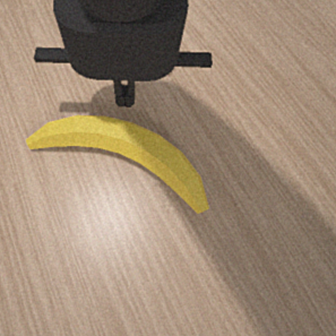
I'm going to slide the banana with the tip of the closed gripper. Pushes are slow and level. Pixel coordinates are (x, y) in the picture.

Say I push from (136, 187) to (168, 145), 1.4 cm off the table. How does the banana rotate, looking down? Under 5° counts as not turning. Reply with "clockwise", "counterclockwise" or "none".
counterclockwise
